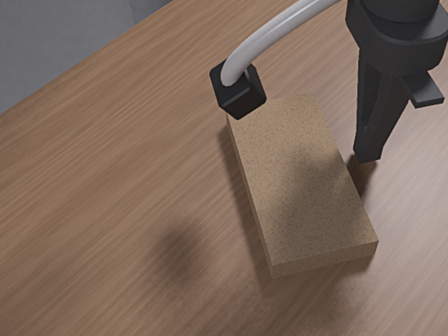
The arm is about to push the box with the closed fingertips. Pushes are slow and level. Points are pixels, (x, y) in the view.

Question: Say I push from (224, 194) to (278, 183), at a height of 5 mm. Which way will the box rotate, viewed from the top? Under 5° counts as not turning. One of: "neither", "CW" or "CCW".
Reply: neither

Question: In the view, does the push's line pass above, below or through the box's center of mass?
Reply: Through it

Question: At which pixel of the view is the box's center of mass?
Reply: (294, 175)

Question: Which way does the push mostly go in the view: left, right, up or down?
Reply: right
